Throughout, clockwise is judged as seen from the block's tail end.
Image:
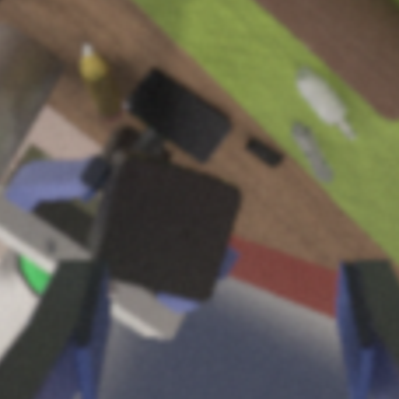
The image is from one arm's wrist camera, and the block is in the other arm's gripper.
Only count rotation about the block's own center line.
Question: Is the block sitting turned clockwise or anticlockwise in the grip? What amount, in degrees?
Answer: 18.6° clockwise
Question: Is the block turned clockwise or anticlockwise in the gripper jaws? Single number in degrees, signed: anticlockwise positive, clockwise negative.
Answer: -18.6
